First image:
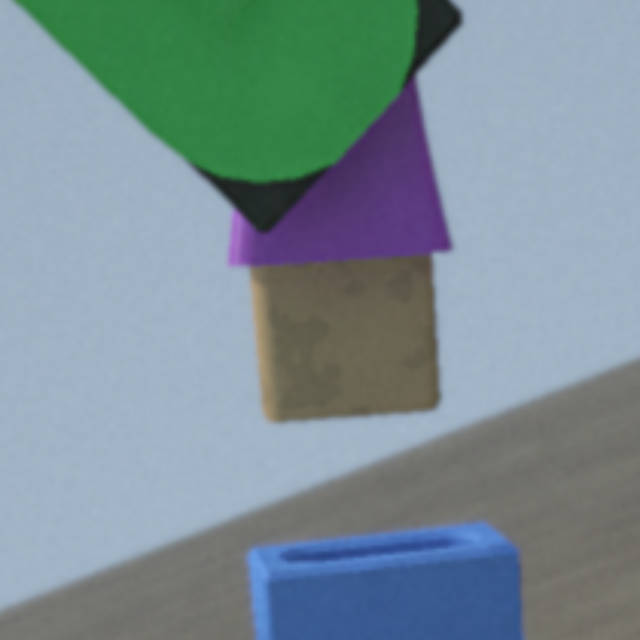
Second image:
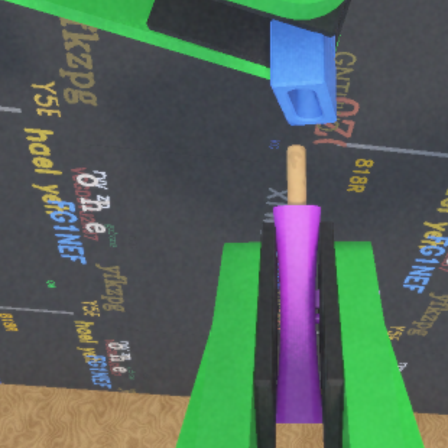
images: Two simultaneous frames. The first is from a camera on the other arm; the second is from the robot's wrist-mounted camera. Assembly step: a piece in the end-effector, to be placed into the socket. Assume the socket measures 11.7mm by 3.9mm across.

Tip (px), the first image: (352, 414)
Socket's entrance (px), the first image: (381, 546)
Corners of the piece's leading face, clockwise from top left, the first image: (269, 417), (434, 405), (437, 411), (268, 424)
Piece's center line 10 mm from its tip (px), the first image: (339, 235)
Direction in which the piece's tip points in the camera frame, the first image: [0.07, 0.95, 0.31]
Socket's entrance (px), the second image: (305, 106)
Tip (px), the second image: (296, 157)
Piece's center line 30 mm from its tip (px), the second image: (298, 370)
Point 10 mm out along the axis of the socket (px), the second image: (306, 171)
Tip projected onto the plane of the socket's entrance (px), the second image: (295, 103)
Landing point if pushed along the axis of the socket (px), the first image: (362, 553)
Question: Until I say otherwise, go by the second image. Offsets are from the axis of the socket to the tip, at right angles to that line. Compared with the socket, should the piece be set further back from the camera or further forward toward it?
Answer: Further back
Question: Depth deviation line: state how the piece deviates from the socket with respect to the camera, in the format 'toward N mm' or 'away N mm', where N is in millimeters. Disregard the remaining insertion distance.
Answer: toward 1.2 mm
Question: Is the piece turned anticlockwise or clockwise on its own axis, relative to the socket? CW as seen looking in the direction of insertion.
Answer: Clockwise
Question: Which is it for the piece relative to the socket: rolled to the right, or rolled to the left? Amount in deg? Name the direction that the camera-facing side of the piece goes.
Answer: Right, 9°
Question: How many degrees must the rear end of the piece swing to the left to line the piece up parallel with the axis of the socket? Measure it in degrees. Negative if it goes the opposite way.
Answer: 0
